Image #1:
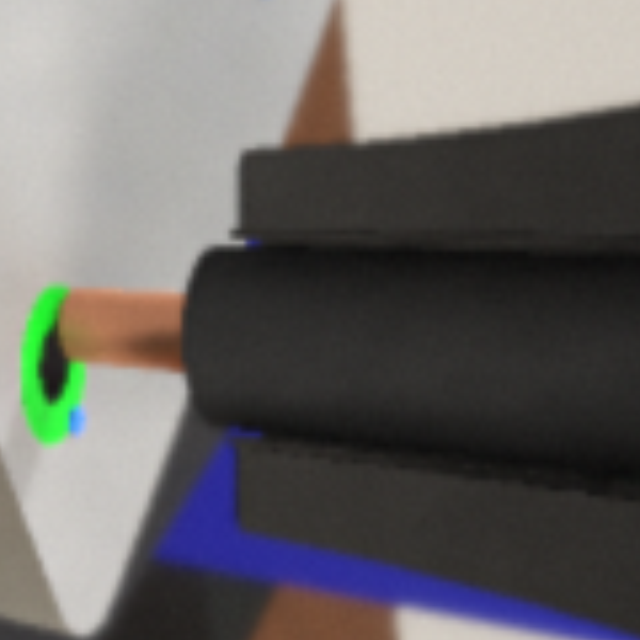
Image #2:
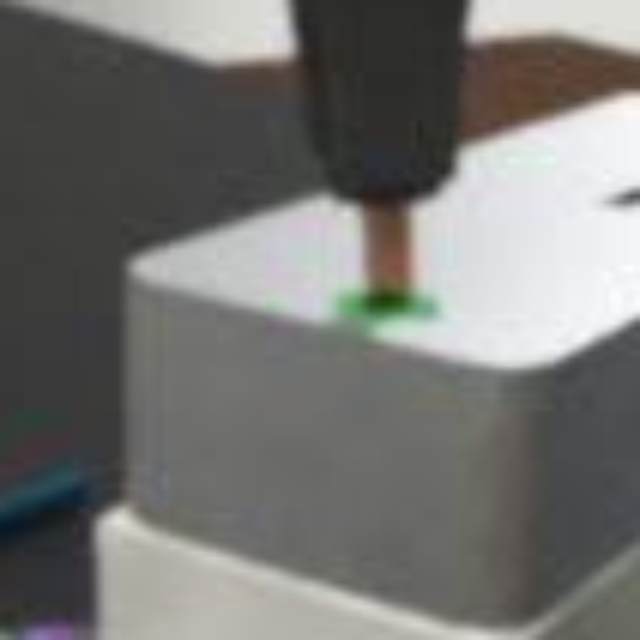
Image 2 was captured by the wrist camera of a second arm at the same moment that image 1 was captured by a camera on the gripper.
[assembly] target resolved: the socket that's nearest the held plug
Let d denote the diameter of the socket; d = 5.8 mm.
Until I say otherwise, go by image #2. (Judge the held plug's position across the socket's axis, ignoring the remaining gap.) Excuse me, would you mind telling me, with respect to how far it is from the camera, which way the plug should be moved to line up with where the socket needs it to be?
Nearer the camera

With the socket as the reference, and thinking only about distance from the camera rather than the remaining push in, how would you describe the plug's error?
Further from the camera than the target

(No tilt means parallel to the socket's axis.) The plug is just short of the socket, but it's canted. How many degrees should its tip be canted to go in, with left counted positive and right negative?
+5°

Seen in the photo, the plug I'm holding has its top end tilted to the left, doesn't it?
Yes
